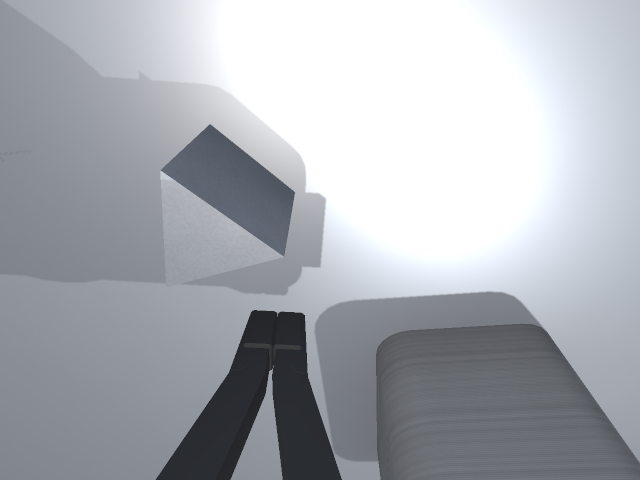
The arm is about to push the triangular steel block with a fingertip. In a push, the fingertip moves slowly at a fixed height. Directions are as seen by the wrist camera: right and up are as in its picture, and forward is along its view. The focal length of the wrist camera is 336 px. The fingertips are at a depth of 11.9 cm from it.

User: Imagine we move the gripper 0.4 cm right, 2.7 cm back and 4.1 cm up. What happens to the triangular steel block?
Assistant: It slides, and turns counterclockwise by about 45° (seen from above).
